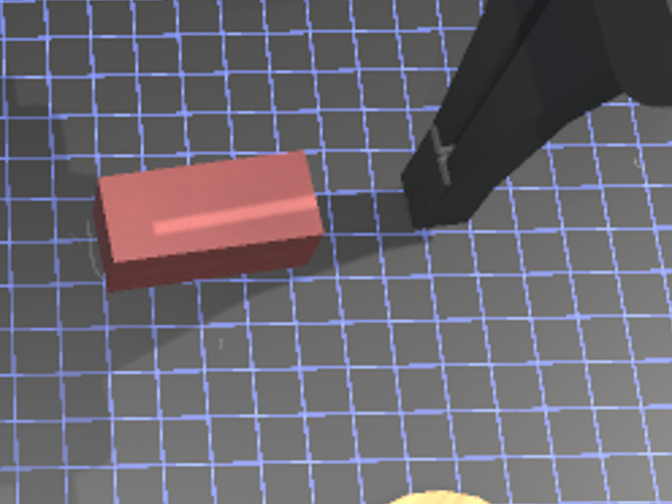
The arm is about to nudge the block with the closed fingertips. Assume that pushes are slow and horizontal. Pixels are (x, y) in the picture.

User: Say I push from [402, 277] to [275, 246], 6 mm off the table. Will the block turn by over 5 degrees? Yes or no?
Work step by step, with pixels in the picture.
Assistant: In the picture, it goes mostly left.
The center of mass is at [204, 222]. Projected to the push's height, it's at [202, 228].
The push's line passes through the center of mass.
Pushing left, through the center of mass, slides it with almost no turn.
Answer: No
